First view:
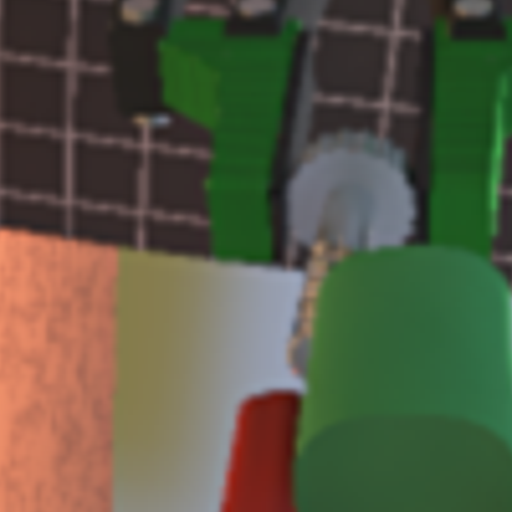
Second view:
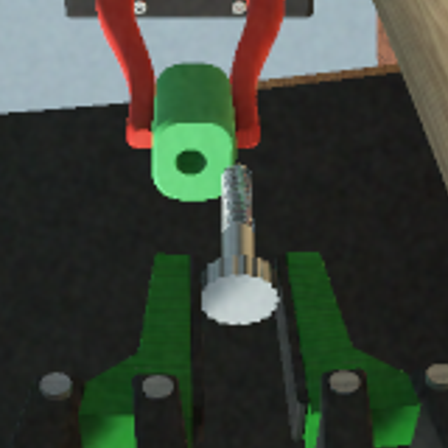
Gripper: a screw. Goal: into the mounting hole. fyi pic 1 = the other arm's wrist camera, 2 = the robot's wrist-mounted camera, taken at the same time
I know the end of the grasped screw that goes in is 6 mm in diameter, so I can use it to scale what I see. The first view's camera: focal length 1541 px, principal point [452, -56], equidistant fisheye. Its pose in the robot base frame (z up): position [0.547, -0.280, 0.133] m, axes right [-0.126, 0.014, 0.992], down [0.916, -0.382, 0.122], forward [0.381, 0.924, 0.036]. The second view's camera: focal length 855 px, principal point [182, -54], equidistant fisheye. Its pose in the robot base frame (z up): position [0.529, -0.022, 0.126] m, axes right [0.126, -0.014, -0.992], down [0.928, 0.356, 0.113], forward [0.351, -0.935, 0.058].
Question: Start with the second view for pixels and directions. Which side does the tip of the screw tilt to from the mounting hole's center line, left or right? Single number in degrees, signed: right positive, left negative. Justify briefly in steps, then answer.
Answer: Tip at [236, 174]
30 mm back along its center line: [238, 279]
If it were straight, that would be at [245, 269]
The difference has a component of 7.3 px left
At about 5.5 px/mm, that's 7.3 / 5.5 = 1.3 mm
Its back end leans asin(1.3 / 30) = 2° that way, so its tip points right
Answer: 2

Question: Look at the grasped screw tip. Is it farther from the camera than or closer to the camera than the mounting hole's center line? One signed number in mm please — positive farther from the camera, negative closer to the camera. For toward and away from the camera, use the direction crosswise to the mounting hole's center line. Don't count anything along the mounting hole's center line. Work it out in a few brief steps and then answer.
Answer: The second view: tip at [236, 174], mounting hole at [190, 162]
The first view: tip at [317, 359], mounting hole at [422, 339]
Let g be the gap along the axis, d the offset away from the second view's camera, and s the offset to the right in the second view
s ≈ 9.5 mm
In the second view it looks 2.7 mm out along the axis: 0.58 g + 0.82 d - 0.04 s = 2.7
In the first view it looks -2.2 mm out along the axis: 0.61 g - 0.8 d + 0.03 s = -2.2
Solving: g = 0.4 mm, d = 3.4 mm
Answer: 3.4

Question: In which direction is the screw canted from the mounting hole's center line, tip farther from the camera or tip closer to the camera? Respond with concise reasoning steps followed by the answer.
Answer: If it were straight, the screw would be seen about 36° from end-on
It's seen about 41° from end-on
Its back end leans 41 - 36 = 5° farther from the camera, so its tip points closer to the camera
Answer: Closer
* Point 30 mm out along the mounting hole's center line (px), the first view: [427, 169]
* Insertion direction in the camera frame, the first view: [0.00, 0.38, -0.92]
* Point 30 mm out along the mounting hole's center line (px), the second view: [192, 257]
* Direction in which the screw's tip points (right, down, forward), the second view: [0.04, -0.43, 0.90]
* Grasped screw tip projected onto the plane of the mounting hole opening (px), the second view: [236, 172]
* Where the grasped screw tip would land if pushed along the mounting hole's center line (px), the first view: [317, 362]
